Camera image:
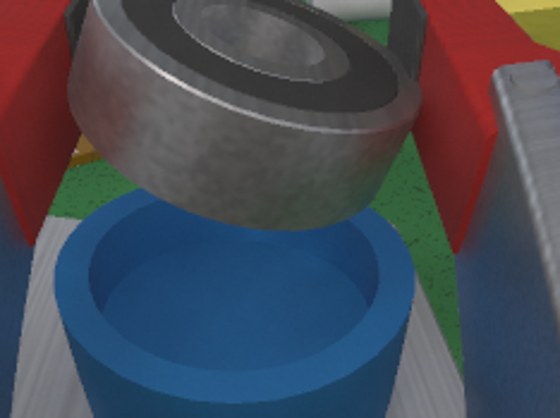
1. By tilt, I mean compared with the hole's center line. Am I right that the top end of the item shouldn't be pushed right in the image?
Yes
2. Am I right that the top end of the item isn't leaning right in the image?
No
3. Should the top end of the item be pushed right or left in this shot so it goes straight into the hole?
Left.
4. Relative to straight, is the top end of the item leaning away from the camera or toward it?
It leans 3 degrees toward the camera.
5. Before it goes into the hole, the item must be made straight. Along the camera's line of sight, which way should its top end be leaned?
Away from the camera
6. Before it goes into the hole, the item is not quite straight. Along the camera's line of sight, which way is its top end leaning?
Toward the camera
